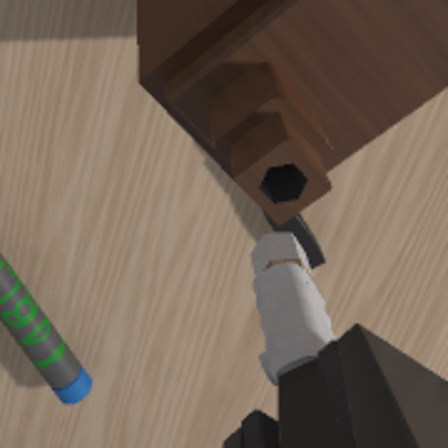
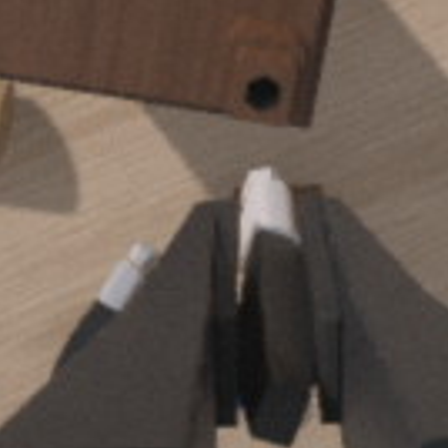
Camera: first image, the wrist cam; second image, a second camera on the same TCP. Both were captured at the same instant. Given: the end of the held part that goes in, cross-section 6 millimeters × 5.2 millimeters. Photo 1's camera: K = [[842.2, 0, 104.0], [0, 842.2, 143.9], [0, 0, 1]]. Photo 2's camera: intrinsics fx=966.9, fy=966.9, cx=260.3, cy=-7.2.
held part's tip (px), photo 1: (277, 251)
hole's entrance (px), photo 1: (283, 183)
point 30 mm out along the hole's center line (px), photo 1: (329, 327)
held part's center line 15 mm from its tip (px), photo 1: (301, 342)
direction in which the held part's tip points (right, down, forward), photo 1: [0.03, -0.46, 0.89]
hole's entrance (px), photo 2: (263, 94)
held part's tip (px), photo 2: (263, 185)
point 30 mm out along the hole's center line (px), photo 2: (270, 162)
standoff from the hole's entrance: 23 mm
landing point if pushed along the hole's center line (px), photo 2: (259, 131)
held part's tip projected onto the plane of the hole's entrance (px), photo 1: (251, 155)
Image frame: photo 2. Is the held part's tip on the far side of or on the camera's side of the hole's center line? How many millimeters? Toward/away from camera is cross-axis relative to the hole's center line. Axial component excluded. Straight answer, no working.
6 mm to the far side
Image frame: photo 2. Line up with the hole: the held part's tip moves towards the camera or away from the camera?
towards
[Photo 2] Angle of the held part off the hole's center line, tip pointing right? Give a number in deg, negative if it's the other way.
0
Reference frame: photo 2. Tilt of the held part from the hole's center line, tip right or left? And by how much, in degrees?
0°
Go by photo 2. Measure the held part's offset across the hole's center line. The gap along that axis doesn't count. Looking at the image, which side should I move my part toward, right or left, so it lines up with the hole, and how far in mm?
Right, 1 mm
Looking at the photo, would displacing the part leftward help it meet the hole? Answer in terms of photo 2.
No
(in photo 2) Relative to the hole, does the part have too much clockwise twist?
Yes.
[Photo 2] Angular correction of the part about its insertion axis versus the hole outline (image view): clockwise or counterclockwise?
counterclockwise
